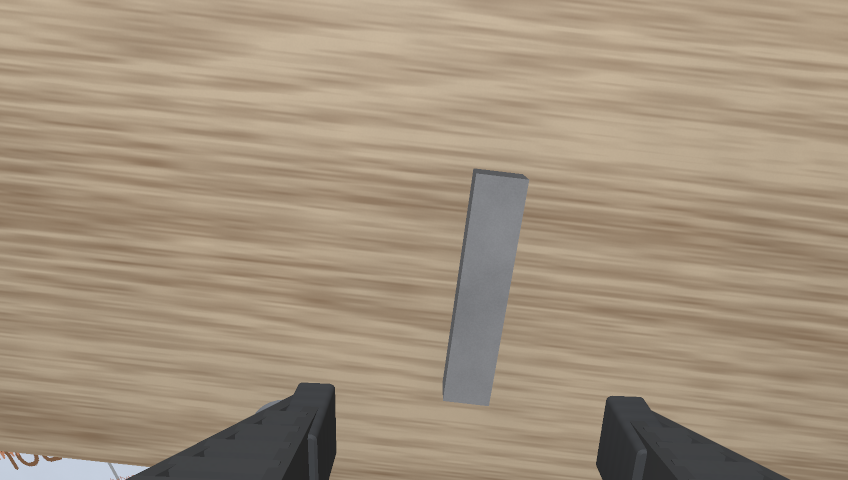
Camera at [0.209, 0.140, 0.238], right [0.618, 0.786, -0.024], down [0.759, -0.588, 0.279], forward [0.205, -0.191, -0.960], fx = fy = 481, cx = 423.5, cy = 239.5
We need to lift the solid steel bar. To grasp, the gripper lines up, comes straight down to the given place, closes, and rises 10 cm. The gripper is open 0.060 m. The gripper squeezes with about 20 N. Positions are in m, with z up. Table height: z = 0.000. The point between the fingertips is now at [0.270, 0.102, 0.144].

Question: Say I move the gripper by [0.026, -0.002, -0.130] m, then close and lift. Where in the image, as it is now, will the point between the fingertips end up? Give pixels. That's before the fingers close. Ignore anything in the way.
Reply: [478, 293]

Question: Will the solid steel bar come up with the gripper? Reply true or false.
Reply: true

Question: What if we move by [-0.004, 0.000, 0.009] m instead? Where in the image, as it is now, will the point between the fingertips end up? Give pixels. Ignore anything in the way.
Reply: [458, 440]

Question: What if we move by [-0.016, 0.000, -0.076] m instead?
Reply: [429, 263]

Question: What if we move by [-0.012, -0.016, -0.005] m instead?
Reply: [383, 411]

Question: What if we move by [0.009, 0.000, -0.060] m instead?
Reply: [472, 332]

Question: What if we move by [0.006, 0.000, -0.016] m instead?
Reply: [477, 402]

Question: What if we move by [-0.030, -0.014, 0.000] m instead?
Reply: [335, 364]
